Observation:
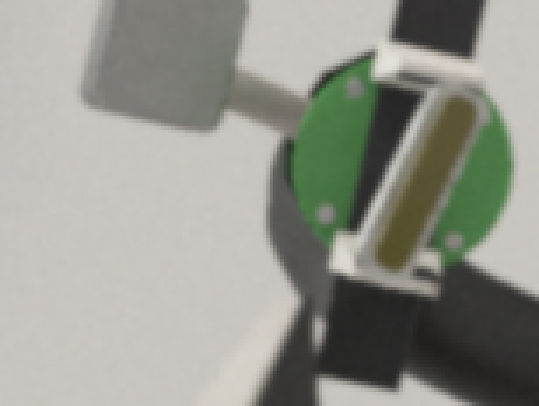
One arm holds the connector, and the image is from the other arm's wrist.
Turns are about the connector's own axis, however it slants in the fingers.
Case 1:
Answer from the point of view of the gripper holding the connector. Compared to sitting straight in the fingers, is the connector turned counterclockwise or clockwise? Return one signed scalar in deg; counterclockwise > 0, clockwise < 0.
13
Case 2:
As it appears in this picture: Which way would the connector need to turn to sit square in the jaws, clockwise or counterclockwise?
counterclockwise
